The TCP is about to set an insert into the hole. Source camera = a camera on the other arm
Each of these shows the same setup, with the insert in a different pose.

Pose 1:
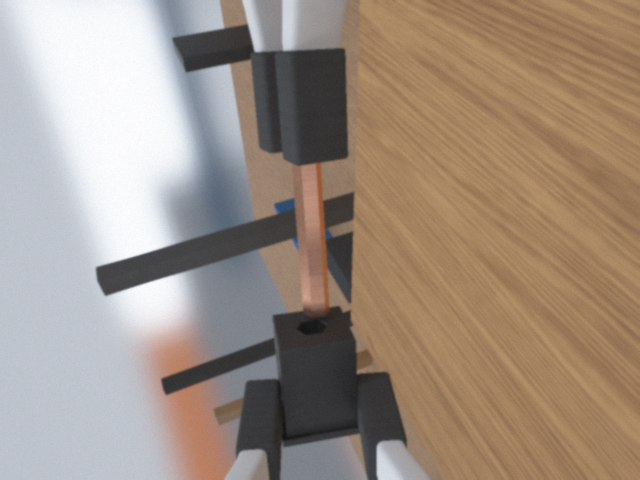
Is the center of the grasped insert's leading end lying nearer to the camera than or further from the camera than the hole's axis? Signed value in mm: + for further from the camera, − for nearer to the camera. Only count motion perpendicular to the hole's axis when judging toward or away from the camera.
6.0
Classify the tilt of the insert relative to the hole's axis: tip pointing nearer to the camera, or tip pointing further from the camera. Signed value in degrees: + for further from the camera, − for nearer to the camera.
-5
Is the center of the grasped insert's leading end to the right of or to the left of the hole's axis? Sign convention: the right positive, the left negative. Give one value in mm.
1.7
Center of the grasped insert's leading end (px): (316, 312)

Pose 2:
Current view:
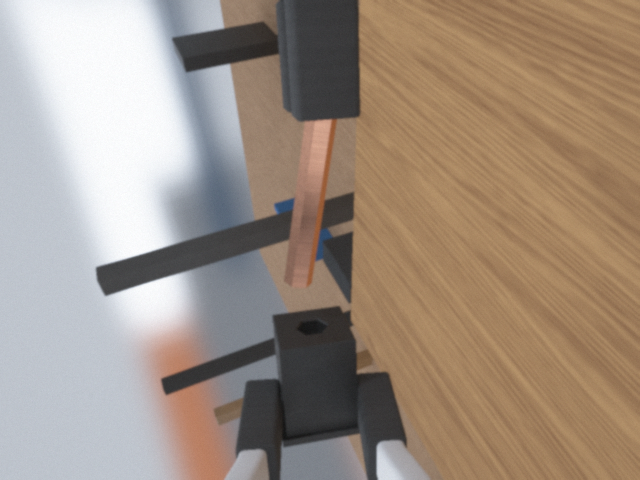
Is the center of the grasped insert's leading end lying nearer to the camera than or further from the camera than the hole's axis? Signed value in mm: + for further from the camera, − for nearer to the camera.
2.8
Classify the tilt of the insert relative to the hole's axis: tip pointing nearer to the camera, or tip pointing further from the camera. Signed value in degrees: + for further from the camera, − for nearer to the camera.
0
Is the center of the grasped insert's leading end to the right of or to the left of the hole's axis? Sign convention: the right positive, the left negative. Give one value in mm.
-3.3
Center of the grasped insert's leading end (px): (297, 282)

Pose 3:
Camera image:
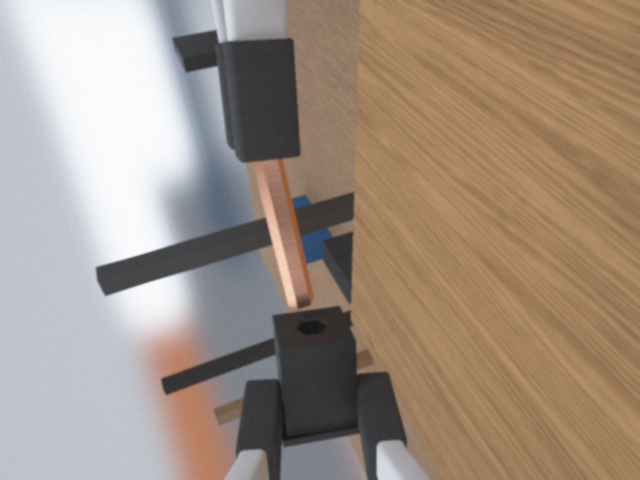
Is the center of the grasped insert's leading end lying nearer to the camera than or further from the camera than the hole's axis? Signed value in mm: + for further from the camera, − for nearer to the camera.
7.4
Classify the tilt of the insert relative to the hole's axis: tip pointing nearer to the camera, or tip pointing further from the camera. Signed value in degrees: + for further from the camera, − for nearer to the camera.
3
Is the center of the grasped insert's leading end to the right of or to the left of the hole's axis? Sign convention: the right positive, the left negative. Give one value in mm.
-2.7
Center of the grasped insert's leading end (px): (301, 301)

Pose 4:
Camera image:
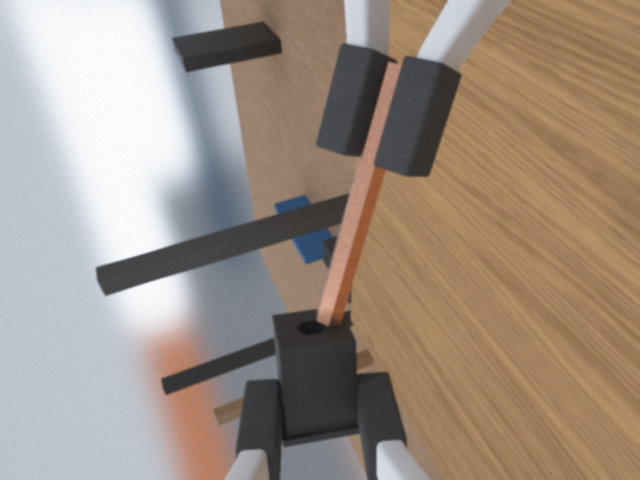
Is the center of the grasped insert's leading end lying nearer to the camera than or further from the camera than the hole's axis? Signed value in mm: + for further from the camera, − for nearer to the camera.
0.8
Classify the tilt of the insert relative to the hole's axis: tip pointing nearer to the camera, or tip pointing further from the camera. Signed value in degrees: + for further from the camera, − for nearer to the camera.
-4
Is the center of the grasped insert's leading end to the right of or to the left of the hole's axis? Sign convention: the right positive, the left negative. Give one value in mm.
4.9
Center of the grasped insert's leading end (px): (327, 320)
